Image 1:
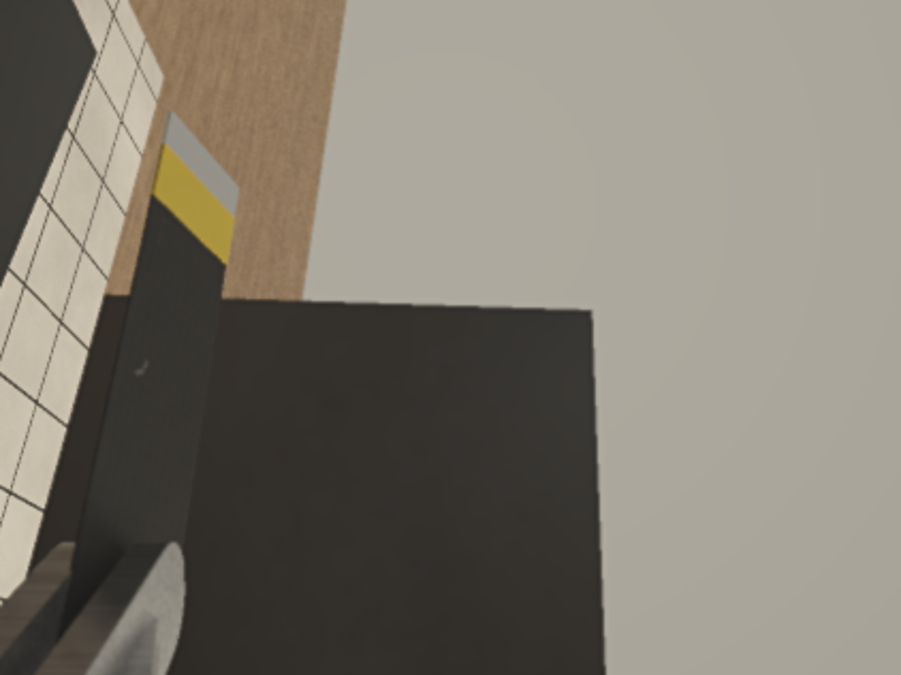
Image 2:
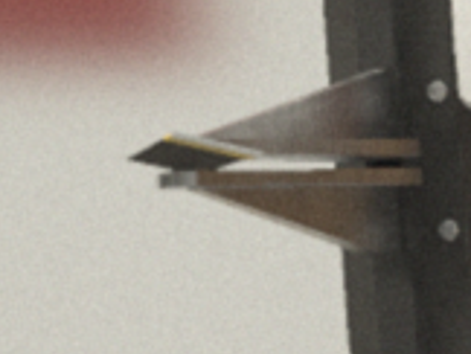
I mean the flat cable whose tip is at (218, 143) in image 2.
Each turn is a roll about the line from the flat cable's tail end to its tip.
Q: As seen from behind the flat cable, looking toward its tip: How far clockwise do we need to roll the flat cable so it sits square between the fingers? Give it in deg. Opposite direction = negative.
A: 16
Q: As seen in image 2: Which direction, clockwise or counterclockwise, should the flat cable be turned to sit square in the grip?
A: Counterclockwise
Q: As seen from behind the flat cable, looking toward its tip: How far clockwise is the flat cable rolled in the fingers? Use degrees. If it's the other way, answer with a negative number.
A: -16
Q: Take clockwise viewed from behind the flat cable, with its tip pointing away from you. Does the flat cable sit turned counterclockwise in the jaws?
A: Yes
